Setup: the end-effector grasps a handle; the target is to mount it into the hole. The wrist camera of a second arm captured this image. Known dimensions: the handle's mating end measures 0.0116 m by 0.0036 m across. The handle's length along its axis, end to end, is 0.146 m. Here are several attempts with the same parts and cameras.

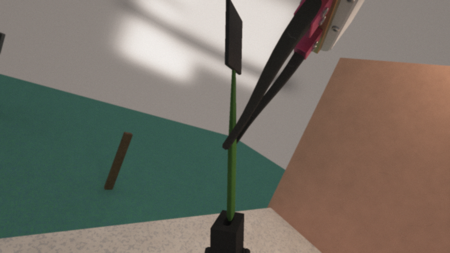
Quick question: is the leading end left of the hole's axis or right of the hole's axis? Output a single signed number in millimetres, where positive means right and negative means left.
2
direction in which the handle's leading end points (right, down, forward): [-0.02, 1.00, 0.07]

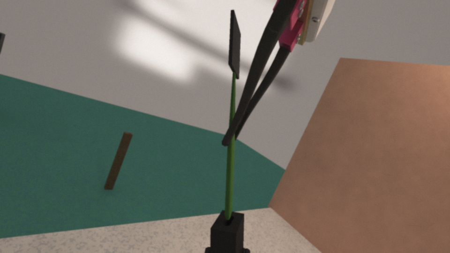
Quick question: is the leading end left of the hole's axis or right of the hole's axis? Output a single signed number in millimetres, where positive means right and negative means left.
0
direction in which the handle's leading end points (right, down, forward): [-0.04, 1.00, -0.08]

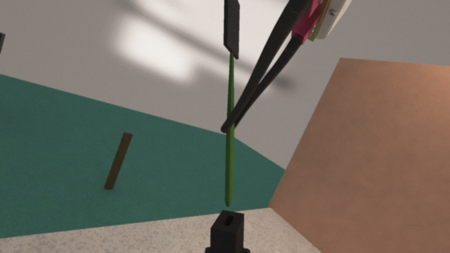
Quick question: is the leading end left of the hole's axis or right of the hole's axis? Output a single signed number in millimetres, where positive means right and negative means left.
0
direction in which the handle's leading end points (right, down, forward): [-0.02, 1.00, 0.07]

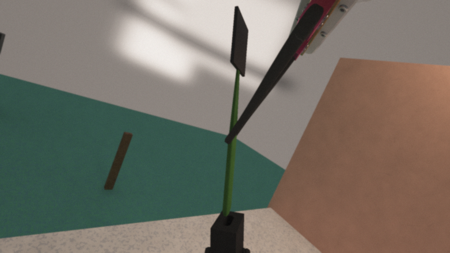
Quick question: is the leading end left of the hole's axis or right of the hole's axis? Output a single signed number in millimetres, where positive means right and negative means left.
-2
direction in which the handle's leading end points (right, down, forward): [-0.08, 1.00, -0.05]

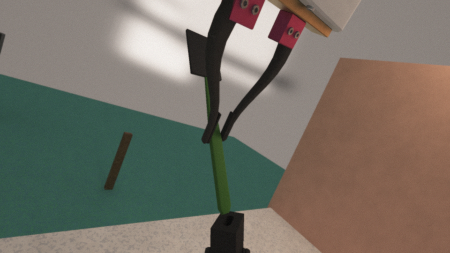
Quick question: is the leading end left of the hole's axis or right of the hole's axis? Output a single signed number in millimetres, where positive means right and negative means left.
-2
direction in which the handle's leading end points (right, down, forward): [0.15, 0.97, -0.20]
